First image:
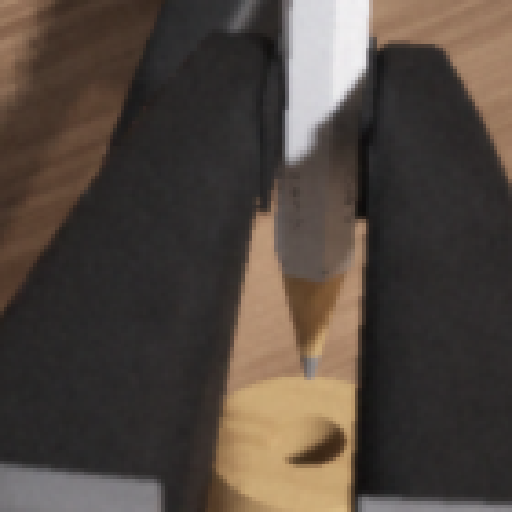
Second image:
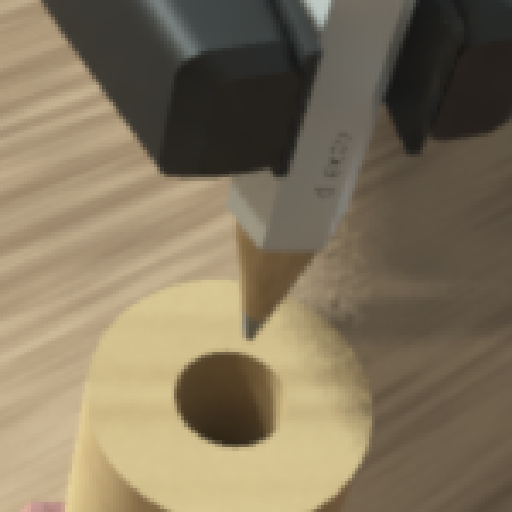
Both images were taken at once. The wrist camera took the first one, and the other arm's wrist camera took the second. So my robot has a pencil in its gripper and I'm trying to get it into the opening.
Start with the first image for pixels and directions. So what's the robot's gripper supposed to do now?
It's lined up and straight, so guide it straight in.
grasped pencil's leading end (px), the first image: (308, 378)
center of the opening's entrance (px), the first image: (306, 439)
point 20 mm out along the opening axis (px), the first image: (312, 282)
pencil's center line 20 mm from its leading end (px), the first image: (315, 209)
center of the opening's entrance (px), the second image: (230, 398)
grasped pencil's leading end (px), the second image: (249, 336)
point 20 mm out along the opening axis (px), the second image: (279, 231)
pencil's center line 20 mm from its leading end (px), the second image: (302, 150)
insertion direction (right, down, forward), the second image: [-0.18, 0.54, 0.82]
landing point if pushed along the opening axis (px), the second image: (231, 399)
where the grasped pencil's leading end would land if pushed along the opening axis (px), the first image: (306, 439)
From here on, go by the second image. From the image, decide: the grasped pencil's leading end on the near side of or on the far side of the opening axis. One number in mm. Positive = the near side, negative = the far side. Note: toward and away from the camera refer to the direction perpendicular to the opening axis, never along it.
0.0
